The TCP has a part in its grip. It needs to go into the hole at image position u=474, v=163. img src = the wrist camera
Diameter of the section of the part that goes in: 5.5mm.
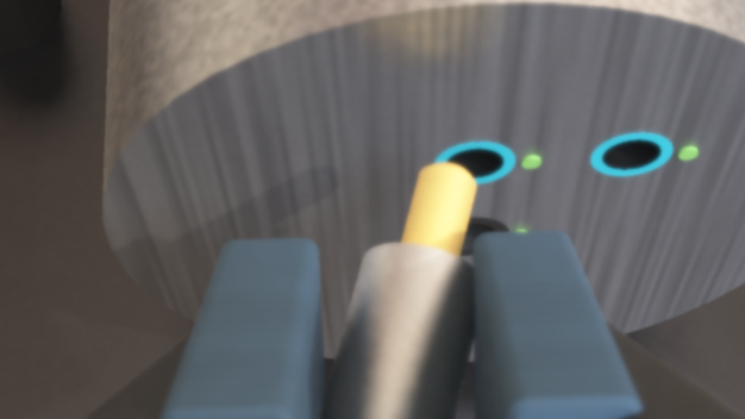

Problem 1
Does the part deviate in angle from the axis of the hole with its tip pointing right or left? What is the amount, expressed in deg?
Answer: Right, 16°
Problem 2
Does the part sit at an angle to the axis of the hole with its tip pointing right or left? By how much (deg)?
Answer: Right, 16°
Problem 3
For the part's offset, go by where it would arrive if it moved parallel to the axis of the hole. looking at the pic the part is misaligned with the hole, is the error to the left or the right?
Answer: to the left
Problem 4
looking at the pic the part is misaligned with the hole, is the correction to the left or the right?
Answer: to the right
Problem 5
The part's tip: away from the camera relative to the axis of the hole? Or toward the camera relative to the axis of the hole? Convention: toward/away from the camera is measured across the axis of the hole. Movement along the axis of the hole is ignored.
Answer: Toward
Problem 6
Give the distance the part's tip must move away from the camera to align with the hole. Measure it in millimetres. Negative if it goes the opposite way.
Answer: +11
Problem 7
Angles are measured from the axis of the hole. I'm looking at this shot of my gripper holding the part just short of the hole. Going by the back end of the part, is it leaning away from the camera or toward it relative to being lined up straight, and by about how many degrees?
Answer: Toward the camera, 2°
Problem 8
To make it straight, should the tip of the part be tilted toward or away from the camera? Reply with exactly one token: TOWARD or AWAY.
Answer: TOWARD
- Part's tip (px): (449, 173)
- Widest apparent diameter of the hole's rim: 59 px
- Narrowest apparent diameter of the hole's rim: 30 px
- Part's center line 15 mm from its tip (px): (414, 313)
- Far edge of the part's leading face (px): (450, 184)
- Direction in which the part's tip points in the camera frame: [0.23, -0.88, 0.41]
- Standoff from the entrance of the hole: 7 mm
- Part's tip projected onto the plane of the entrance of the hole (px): (444, 107)
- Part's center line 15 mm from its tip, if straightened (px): (461, 318)
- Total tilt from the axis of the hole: 17°
